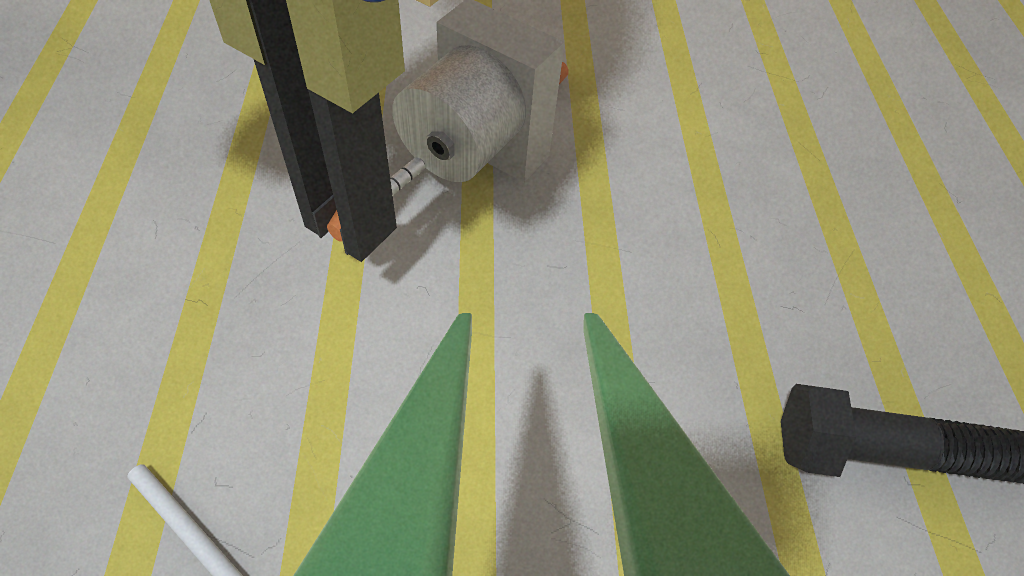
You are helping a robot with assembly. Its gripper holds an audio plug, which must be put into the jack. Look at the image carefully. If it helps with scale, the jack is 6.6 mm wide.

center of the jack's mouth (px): (438, 148)
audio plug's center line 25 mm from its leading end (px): (380, 195)
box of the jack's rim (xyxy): [431, 141, 444, 154]
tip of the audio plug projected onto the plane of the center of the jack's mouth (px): (434, 149)
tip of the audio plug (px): (420, 162)
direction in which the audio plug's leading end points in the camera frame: [0.59, -0.63, 0.51]
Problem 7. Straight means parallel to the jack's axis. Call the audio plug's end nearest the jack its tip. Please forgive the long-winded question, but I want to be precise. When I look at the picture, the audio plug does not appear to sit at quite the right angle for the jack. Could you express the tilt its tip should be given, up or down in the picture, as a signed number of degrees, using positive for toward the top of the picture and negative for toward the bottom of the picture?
+3°
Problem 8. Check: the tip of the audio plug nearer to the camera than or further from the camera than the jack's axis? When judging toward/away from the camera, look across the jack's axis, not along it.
further
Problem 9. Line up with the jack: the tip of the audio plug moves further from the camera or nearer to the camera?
nearer
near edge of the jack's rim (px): (441, 145)
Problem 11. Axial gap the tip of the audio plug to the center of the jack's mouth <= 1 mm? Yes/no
no
